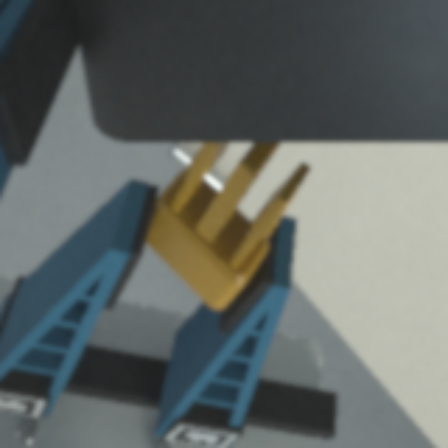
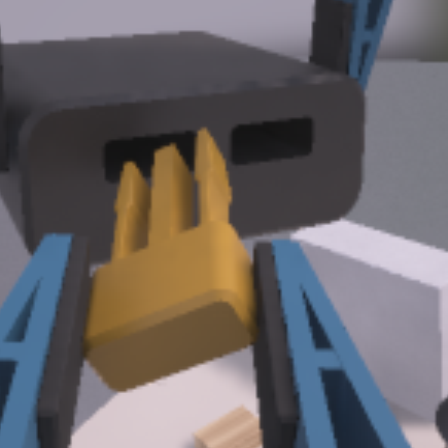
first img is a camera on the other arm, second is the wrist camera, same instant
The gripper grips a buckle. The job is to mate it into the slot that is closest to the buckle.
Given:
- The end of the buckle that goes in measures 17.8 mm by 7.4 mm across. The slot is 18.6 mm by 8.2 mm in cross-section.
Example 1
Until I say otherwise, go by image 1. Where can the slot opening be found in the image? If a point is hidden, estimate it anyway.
(259, 87)
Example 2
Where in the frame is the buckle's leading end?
(261, 151)
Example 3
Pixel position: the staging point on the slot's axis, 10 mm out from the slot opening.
(262, 135)
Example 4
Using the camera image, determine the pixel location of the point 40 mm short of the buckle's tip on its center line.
(197, 246)
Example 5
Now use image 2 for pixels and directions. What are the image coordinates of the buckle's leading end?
(173, 162)
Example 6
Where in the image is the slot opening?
(151, 156)
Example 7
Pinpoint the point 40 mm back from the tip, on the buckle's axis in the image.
(169, 329)
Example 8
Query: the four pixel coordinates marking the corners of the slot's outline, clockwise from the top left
(103, 141), (197, 129), (197, 171), (104, 184)
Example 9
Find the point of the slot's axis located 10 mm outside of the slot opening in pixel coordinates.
(171, 171)
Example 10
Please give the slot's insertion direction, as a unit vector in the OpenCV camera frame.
[-0.37, -0.24, 0.90]
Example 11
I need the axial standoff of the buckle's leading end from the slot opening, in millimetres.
11.3 mm
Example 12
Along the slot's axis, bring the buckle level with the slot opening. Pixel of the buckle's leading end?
(151, 146)
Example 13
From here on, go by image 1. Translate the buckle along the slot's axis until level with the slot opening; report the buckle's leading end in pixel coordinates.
(258, 97)
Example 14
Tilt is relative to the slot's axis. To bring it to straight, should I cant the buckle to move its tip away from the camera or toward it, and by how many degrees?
Tip away from the camera, 18.3°
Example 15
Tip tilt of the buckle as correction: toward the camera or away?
As correction, the tip should be tilted 18.3° away from the camera.
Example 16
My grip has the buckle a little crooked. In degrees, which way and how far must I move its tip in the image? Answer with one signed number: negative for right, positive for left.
19.4°
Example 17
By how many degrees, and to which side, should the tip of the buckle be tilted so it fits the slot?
19.4° to the left
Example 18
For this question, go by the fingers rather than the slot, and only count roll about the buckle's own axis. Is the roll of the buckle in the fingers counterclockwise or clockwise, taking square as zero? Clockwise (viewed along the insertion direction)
Counterclockwise
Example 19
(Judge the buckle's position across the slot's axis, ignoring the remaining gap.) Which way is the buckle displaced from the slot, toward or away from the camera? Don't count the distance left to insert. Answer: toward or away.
toward
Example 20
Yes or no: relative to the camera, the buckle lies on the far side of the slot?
No
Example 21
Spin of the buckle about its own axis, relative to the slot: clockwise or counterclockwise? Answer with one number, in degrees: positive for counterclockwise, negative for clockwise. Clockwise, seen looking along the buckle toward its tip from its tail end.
29.1
